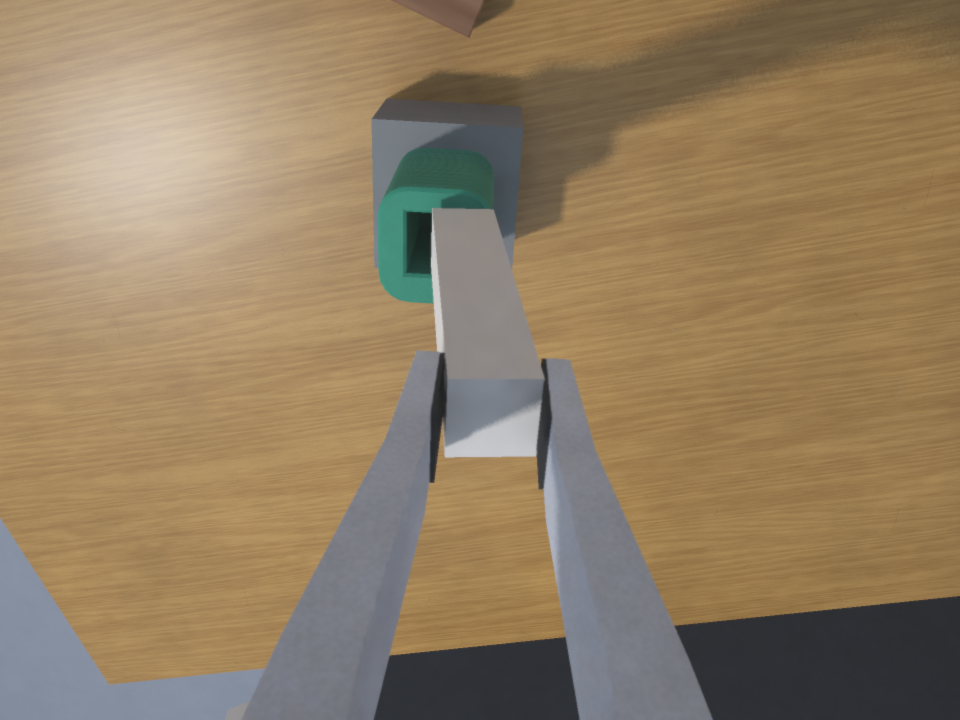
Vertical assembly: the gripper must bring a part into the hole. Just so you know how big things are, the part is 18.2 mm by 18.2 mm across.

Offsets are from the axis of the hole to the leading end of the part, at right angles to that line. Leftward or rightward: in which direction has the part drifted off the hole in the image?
Rightward
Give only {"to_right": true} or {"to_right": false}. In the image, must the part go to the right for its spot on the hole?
{"to_right": false}
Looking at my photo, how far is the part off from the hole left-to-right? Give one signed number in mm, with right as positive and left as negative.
+6.5 mm
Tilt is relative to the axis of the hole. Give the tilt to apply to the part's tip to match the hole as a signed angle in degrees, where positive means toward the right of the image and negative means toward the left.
+7°
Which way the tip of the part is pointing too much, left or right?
It points too much to the left.
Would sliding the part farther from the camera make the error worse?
No
